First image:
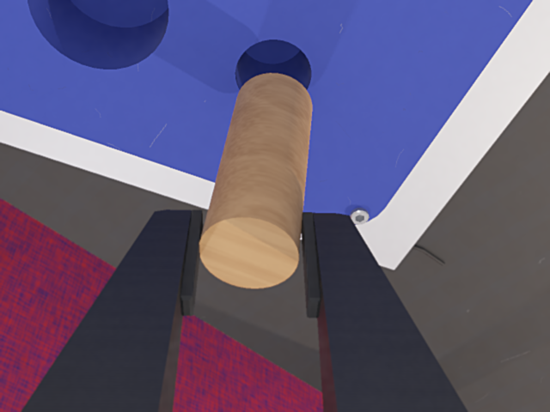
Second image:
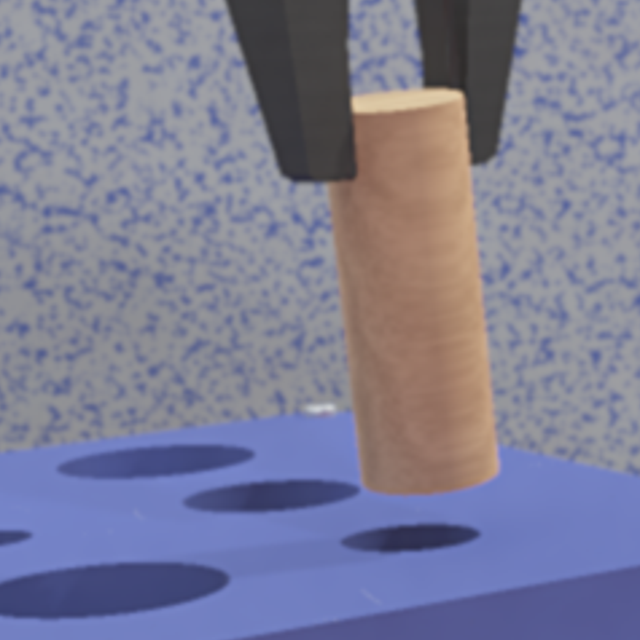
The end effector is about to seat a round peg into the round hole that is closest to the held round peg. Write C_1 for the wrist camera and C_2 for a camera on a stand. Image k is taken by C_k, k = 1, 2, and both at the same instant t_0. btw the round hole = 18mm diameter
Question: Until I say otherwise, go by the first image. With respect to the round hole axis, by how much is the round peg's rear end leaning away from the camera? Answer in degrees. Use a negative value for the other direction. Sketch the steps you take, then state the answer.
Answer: If it were straight, the round peg would be seen about 31° from end-on
It's seen about 33° from end-on
Its rear end leans 33 - 31 = 2° farther from the camera, so its tip points closer to the camera
=> +2
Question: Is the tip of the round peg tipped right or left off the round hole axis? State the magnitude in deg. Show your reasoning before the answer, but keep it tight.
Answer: Tip at [274, 107]
30 mm back along its center line: [259, 190]
If it were straight, that would be at [276, 186]
The difference has a component of 16.5 px left
At about 5.16 px/mm, that's 16.5 / 5.16 = 3.2 mm
Its rear end leans asin(3.2 / 30) = 6° that way, so its tip points right
=> right, 6°
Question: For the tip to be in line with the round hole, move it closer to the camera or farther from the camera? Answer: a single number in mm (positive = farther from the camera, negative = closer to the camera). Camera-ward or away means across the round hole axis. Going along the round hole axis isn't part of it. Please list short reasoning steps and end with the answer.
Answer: The first image: tip at [274, 107], round hole at [273, 75]
The second image: tip at [430, 475], round hole at [411, 537]
Let g be the gap along the axis, d the offset away from the first image's camera, and s the offset to the right in the first image
s ≈ 0.0 mm
In the first image it looks 7.2 mm out along the axis: 0.47 g + 0.88 d = 7.2
In the second image it looks 7.7 mm out along the axis: 0.98 g - 0.12 d + 0.15 s = 7.7
Solving: g = 8.3 mm, d = 3.7 mm
=> -3.7
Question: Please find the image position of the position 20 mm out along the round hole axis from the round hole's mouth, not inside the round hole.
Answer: [274, 120]
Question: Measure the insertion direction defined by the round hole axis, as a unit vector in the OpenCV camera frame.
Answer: [-0.01, -0.63, 0.78]
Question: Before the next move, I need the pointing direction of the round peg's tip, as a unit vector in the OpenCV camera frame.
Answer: [0.10, -0.66, 0.75]
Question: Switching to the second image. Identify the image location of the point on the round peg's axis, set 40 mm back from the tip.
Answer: [397, 162]
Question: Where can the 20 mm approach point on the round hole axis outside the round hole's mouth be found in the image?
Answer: [400, 383]
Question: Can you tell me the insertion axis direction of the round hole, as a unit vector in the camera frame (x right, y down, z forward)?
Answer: [0.05, 0.98, 0.20]
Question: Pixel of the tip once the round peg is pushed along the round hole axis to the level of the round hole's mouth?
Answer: [434, 539]
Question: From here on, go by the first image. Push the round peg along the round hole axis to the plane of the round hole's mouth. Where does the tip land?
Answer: [273, 89]
